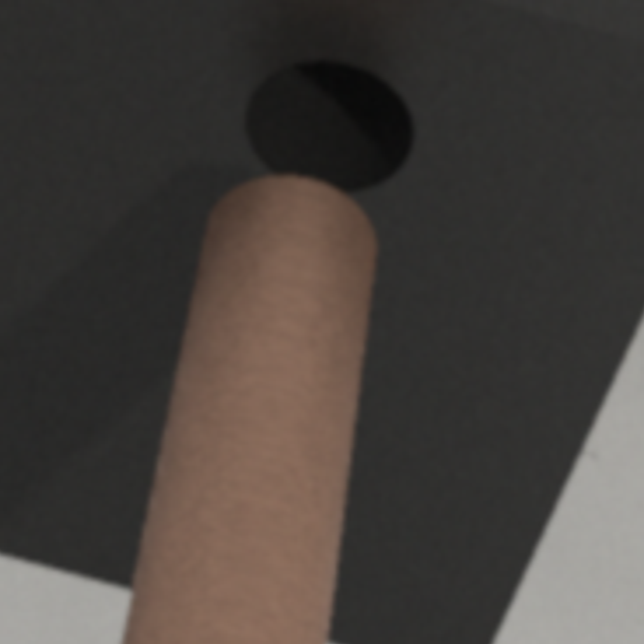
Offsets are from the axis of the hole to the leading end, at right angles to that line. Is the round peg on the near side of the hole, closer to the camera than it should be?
No
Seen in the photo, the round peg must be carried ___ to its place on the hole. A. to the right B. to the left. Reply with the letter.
A
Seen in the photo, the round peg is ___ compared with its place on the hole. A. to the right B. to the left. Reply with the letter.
B
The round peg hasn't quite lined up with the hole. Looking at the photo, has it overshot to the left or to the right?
It has overshot to the left.
